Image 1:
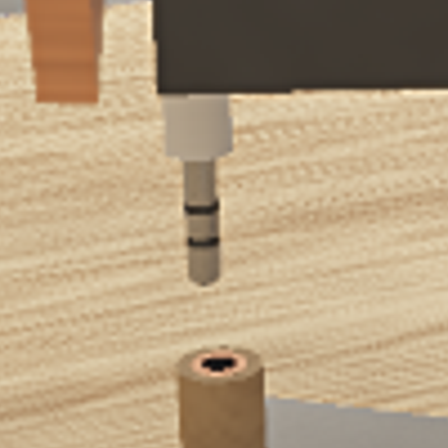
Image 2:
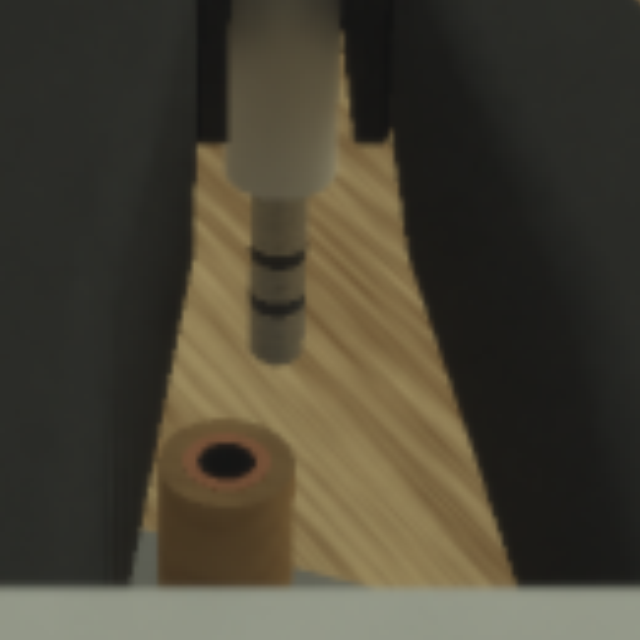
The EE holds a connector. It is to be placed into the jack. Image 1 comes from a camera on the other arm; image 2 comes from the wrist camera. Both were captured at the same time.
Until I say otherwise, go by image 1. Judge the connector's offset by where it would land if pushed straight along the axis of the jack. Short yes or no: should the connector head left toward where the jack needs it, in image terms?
No
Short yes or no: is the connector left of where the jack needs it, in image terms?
Yes
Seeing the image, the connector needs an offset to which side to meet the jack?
The right
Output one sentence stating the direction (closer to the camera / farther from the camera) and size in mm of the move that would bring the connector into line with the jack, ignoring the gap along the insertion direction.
Move it 3.1 mm closer to the camera.
